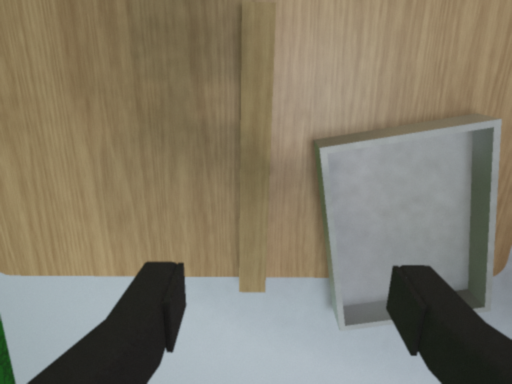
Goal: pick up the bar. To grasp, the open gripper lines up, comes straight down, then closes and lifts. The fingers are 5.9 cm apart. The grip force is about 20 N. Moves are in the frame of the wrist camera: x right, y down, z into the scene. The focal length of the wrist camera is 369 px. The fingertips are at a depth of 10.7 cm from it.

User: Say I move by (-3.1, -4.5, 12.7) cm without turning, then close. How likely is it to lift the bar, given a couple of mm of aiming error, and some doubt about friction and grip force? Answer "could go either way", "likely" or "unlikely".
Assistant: could go either way
